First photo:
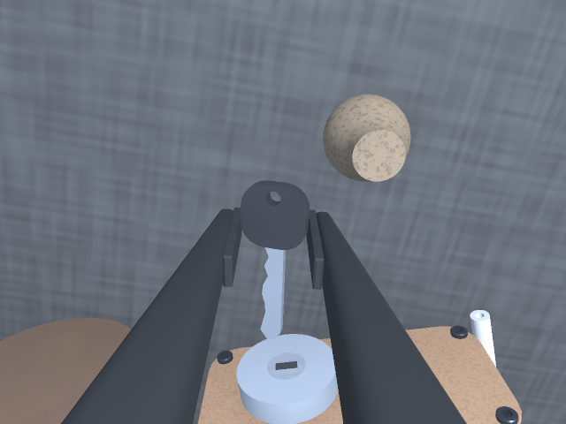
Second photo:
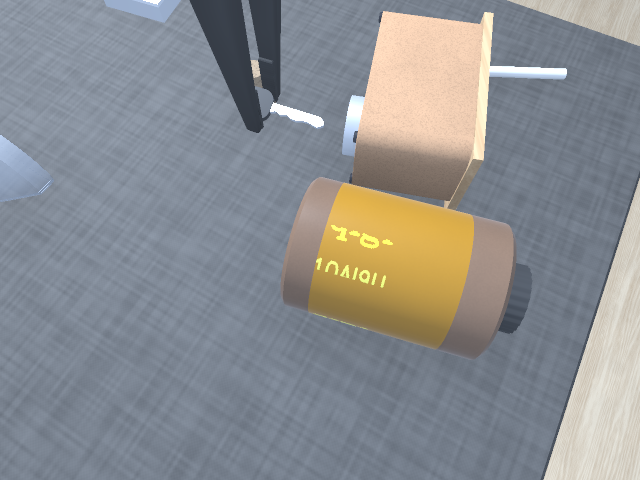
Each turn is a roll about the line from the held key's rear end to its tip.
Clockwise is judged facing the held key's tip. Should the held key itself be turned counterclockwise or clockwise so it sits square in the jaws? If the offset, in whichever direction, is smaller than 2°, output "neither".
Clockwise
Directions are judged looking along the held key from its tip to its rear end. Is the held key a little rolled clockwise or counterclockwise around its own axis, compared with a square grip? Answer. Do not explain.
Counterclockwise
